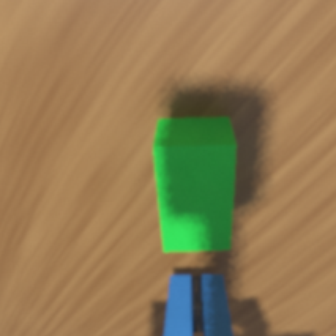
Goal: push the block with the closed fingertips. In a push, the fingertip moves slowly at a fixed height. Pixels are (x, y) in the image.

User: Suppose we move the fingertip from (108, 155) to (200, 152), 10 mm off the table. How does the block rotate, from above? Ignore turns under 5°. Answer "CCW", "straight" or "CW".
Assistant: CW
